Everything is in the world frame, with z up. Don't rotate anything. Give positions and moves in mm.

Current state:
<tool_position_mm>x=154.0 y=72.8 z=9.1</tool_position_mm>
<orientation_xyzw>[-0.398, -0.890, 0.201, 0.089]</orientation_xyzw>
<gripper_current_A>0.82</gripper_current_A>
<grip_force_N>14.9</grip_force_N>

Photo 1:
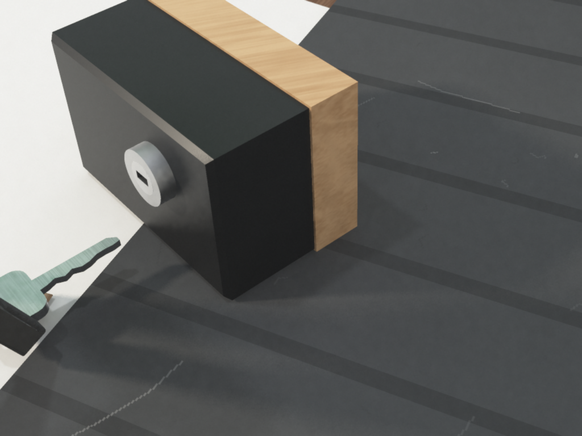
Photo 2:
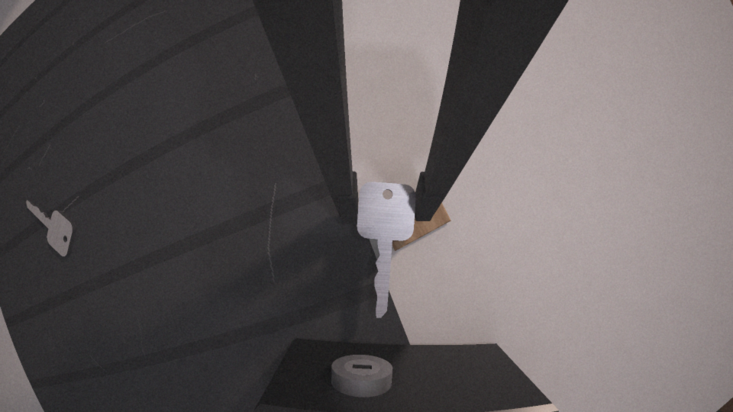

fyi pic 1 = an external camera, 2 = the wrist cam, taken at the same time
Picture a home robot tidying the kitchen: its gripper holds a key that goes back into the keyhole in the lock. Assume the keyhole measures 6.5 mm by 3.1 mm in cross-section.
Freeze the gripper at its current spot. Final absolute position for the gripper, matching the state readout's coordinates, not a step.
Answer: x=154.0 y=72.8 z=9.1
